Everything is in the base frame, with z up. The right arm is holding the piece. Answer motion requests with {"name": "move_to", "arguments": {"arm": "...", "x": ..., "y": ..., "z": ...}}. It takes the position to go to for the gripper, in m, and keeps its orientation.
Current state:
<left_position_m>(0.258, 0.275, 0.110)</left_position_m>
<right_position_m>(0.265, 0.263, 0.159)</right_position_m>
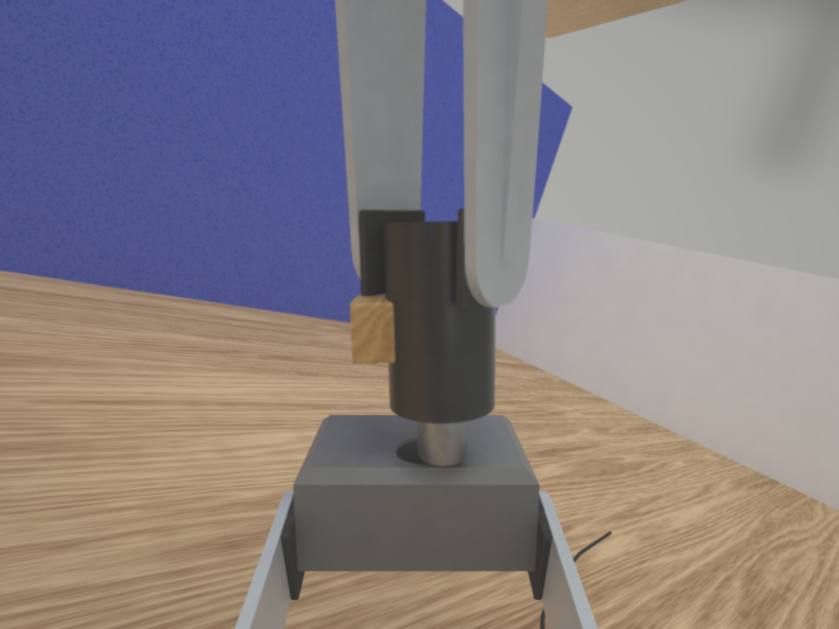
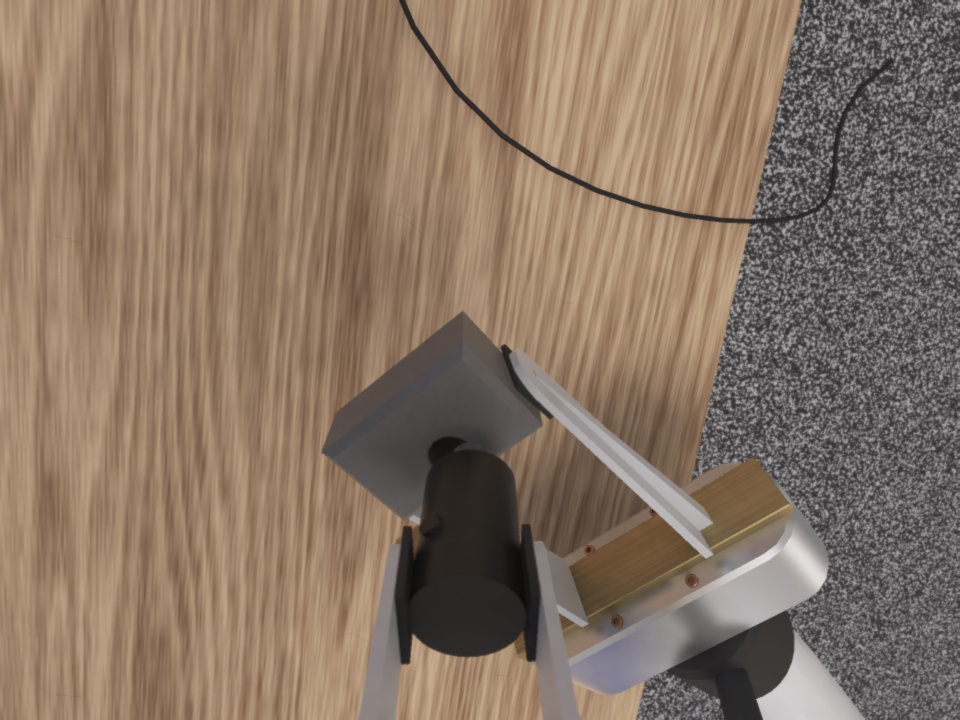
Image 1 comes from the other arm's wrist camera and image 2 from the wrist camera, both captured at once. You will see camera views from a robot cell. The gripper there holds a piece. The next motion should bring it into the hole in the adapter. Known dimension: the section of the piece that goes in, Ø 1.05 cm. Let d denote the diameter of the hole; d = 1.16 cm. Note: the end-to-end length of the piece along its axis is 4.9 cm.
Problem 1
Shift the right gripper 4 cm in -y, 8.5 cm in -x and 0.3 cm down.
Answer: {"name": "move_to", "arguments": {"arm": "right", "x": 0.180, "y": 0.223, "z": 0.156}}
